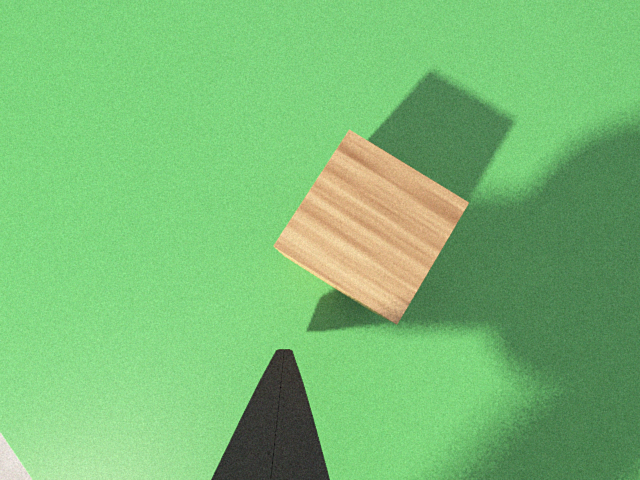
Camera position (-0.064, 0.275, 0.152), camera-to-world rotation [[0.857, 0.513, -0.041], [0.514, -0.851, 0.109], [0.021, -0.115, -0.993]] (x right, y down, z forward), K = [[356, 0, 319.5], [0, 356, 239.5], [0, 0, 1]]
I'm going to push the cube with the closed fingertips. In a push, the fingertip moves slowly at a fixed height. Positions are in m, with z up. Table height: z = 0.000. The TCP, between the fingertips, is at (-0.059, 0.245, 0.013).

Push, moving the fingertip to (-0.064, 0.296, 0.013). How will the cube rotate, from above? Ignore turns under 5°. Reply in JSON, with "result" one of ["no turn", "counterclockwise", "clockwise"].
{"result": "clockwise"}

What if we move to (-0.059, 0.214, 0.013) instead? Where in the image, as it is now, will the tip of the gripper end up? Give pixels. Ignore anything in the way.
(240, 431)

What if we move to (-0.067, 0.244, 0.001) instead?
(269, 341)

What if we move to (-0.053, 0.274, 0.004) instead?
(334, 296)
